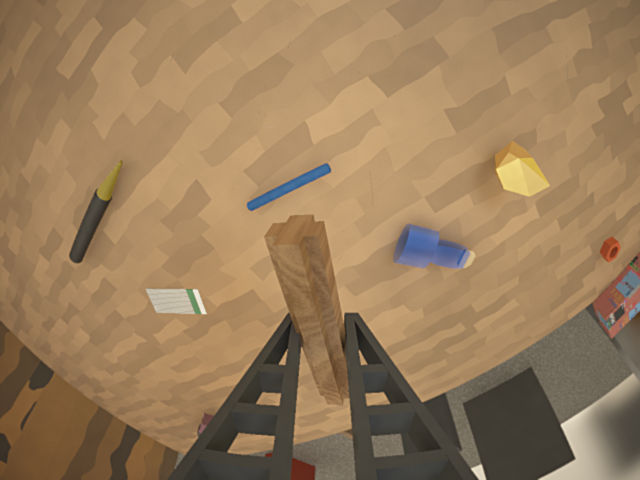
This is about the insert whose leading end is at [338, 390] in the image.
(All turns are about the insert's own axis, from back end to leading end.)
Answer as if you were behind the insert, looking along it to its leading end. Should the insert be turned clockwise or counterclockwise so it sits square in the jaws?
Counterclockwise
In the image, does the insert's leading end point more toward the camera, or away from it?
Away
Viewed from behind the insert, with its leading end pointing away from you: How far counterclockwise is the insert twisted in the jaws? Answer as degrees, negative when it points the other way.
-12.7
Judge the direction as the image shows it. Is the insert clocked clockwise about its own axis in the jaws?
Yes
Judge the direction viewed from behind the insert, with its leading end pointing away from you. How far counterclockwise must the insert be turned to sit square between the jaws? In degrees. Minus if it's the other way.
12.7
